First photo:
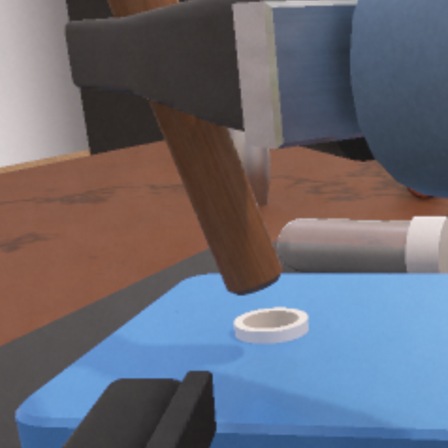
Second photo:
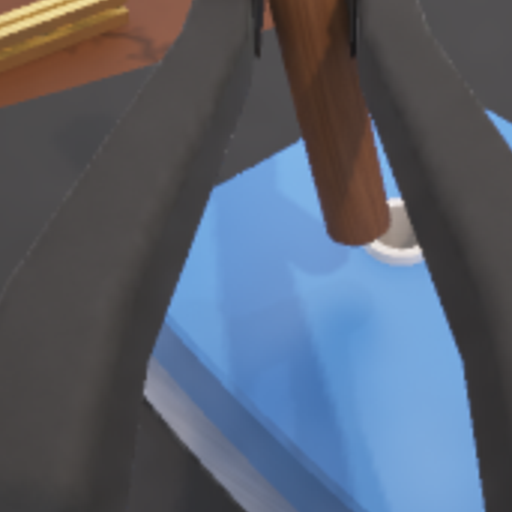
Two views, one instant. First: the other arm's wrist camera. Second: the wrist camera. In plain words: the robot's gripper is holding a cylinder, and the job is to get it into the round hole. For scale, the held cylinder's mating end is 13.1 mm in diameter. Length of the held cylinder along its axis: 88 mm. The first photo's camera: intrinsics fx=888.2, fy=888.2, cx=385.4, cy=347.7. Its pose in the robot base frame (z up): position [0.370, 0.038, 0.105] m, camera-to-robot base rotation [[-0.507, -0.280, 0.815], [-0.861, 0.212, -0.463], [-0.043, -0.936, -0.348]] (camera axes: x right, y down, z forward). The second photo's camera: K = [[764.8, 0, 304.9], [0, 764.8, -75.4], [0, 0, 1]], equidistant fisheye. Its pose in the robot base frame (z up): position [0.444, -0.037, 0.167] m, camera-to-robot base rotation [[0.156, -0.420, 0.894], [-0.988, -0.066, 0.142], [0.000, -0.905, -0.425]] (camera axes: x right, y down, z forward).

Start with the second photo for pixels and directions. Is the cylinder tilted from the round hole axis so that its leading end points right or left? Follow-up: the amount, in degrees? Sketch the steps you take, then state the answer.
Leading end at x=360, y=230
30 mm back along its center line: x=330, y=103
If it were straight, that would be at x=367, y=117
The difference has a component of 39.3 px left
At about 5.59 px/mm, that's 39.3 / 5.59 = 7.0 mm
Its top leans asin(7.0 / 30) = 13° that way, so its leading end points right
Answer: right, 13°

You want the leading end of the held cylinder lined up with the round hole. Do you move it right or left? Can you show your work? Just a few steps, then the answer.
Leading end at x=360, y=230, round hole at x=400, y=226
Gap along the axis ≈ 13.2 mm
Pushed straight in, it lands at x=357, y=271
Its miss has a component of 38.6 px left
Scale that way ≈ 4.61 px/mm
Offset = 38.6 / 4.61 = 8.4 mm
Answer: right

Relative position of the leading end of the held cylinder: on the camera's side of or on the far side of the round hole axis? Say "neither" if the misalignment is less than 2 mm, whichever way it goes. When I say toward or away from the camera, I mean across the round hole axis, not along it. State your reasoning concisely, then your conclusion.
The second photo: leading end at x=360, y=230, round hole at x=400, y=226
The first photo: leading end at x=257, y=286, round hole at x=271, y=319
Let g be the gap along the axis, d the offset away from the second photo's camera, and s the offset to the right in the second photo
s ≈ -8.4 mm
In the second photo it looks -1.7 mm out along the axis: 0.68 g + 0.74 d + 0.03 s = -1.7
In the first photo it looks 7.5 mm out along the axis: 0.95 g + 0.29 d + 0.12 s = 7.5
Solving: g = 13.3 mm, d = -14.2 mm
Answer: camera's side

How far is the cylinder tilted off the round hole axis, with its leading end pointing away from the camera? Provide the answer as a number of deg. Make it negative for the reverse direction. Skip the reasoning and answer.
-9
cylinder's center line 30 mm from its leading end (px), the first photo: x=205, y=155
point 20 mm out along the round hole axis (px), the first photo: x=263, y=238
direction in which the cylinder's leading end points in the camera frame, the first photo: [0.32, 0.89, 0.33]
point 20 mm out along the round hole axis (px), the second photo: x=407, y=162
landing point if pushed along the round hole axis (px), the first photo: x=263, y=342

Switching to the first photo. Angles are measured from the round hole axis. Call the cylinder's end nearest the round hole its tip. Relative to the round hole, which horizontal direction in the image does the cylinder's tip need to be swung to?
Left

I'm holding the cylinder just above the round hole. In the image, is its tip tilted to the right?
Yes
